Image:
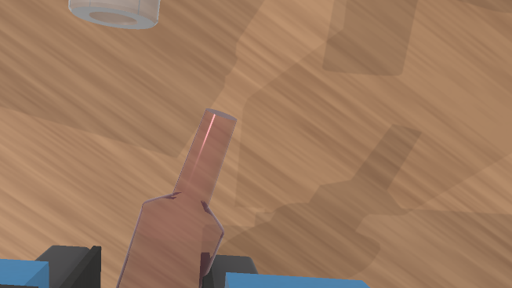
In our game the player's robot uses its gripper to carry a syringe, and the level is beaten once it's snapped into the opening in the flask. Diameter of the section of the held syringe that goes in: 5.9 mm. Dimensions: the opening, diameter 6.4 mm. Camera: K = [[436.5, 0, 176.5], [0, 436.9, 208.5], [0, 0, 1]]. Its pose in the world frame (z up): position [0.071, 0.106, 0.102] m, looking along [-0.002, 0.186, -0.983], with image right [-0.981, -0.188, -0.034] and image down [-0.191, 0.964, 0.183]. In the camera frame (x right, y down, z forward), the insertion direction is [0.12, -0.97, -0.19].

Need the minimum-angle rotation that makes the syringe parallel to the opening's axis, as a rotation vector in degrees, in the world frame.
[11, 1, 12]
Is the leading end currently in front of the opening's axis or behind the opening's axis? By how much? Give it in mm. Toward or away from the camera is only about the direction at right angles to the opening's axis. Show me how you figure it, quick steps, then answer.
Leading end at (221, 114), opening at (113, 18)
Gap along the axis ≈ 10.2 mm
Pushed straight in, it lands at (232, 38)
Its miss has a component of 3.4 px away from the viewer
Scale that way ≈ 1.62 px/mm
Offset = 3.4 / 1.62 = 2.1 mm
=> 2.1 mm behind
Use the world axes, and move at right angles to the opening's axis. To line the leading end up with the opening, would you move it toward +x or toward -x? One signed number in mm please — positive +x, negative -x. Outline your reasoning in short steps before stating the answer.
Move to the right ≈ -15.9 mm, along [-1.00, -0.07, -0.07]
Move away from the viewer ≈ -2.1 mm, along [0.07, 0.00, -1.00]
x: -15.9 × -1.0 + -2.1 × 0.07 = 15.8 mm
=> 15.8
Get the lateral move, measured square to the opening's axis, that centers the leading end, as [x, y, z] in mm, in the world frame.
[15.7, 1.1, 3.1]
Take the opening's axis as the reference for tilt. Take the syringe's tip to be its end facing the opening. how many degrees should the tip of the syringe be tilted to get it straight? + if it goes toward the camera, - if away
-12°
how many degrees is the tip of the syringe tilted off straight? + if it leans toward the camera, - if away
+12°
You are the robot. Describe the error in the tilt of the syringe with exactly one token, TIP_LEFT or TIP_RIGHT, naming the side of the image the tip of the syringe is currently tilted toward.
TIP_RIGHT
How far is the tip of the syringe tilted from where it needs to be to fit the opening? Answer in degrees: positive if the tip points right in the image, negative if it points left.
+11°
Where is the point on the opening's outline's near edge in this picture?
(110, 12)
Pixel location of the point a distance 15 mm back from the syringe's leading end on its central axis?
(187, 207)
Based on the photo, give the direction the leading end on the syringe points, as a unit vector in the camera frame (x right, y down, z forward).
[0.31, -0.88, -0.37]
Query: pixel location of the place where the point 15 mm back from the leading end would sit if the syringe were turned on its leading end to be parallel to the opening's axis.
(207, 218)
